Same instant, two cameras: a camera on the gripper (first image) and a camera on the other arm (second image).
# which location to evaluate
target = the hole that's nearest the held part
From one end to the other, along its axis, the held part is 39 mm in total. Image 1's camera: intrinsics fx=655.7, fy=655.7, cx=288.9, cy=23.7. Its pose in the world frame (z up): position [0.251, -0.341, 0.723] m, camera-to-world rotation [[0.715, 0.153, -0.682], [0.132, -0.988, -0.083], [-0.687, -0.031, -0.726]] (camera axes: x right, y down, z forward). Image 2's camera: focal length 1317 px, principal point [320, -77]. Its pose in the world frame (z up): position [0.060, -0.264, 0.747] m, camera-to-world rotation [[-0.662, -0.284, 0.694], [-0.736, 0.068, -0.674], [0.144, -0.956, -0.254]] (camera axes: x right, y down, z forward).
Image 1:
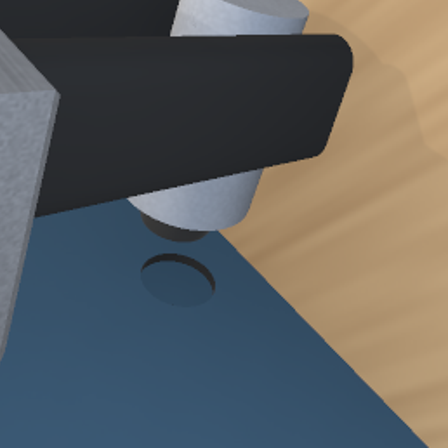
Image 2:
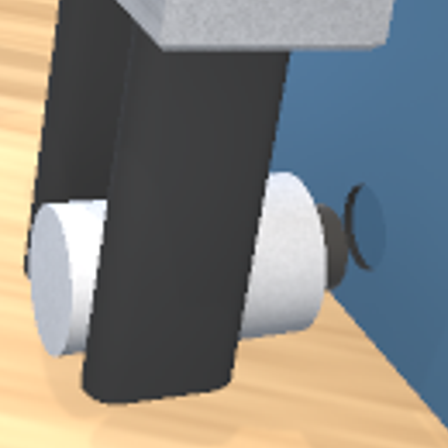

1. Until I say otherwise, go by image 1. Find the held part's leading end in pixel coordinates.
[175, 219]
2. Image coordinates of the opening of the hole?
[178, 278]
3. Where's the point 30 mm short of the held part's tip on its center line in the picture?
[230, 48]
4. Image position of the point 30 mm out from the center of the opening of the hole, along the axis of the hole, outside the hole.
[233, 111]
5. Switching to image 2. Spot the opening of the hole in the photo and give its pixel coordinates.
[364, 227]
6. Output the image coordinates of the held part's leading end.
[328, 246]
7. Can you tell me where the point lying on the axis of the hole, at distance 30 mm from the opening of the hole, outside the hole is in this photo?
[167, 250]
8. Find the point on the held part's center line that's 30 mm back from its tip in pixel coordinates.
[118, 271]
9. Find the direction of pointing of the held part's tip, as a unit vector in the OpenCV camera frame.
[0.88, 0.01, 0.47]
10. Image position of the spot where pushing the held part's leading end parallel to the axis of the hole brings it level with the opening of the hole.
[379, 240]
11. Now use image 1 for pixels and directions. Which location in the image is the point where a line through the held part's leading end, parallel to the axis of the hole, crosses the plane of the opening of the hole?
[161, 261]
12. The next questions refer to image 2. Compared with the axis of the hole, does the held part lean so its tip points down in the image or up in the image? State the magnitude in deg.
0 degrees
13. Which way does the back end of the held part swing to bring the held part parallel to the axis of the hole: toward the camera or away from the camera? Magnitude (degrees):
0 degrees
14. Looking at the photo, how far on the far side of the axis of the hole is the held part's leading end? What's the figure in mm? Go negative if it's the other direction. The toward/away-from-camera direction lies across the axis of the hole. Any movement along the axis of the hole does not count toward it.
-3.9
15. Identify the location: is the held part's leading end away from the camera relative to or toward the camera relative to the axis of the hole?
toward
